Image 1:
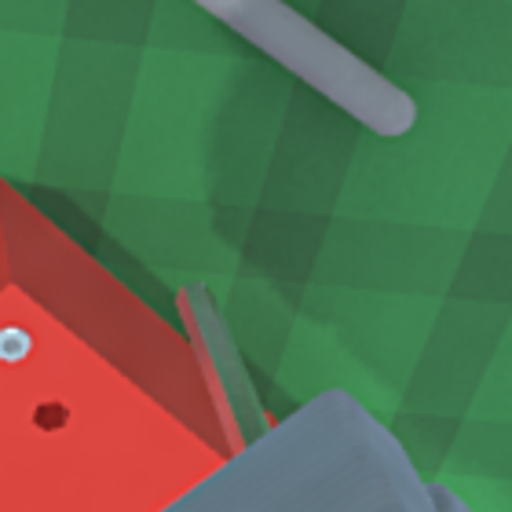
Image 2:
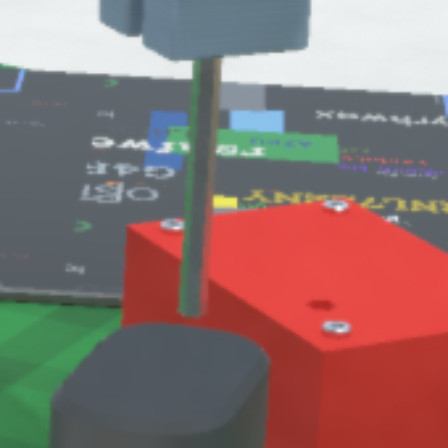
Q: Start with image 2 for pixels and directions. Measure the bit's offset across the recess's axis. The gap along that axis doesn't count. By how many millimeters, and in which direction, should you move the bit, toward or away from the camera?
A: 14 mm away from the camera
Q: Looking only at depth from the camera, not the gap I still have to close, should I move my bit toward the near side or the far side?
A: Toward the far side.
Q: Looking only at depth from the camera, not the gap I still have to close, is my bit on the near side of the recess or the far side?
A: It's on the near side.
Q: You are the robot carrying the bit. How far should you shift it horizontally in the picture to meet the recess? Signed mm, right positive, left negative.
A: +19 mm
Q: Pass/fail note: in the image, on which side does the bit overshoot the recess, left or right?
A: Left
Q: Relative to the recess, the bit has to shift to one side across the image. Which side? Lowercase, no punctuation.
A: right
